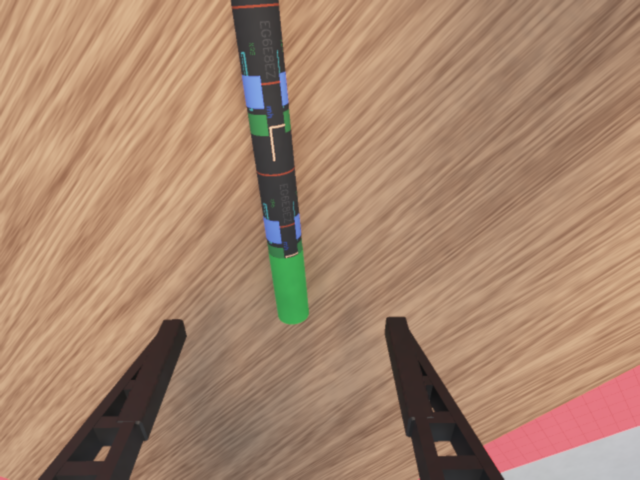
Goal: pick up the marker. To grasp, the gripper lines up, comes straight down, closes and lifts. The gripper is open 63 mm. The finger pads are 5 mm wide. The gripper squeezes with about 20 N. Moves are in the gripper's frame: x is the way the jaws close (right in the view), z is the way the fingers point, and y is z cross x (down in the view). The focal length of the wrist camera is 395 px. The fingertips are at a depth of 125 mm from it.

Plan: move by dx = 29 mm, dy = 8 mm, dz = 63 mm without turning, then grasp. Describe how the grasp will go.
A finger hits the marker on the way in.
